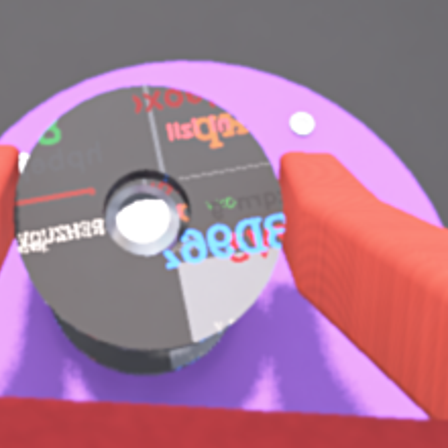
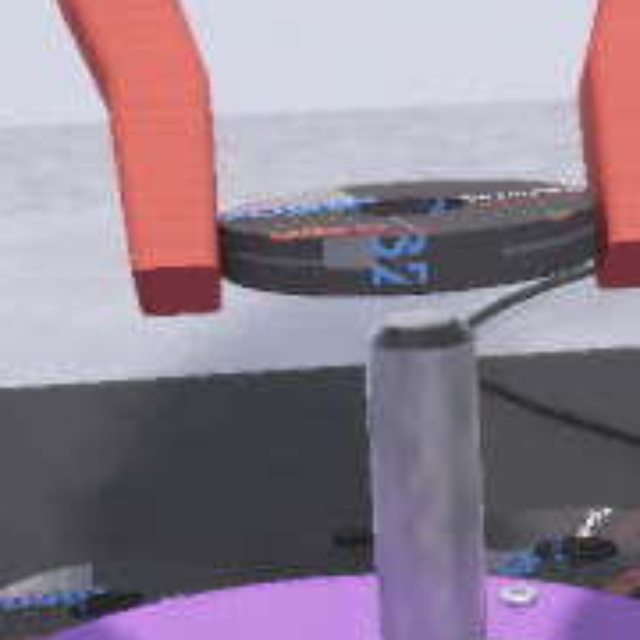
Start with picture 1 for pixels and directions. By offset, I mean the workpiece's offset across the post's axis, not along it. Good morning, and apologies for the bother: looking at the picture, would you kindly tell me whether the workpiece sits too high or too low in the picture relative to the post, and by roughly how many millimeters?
Too low, by 1.8 mm

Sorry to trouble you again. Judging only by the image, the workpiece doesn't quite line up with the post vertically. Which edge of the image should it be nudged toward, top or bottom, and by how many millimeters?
Top, 1.8 mm

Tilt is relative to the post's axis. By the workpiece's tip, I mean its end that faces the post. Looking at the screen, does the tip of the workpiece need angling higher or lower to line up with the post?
Lower

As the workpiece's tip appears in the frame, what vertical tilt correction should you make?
Tip tilted down
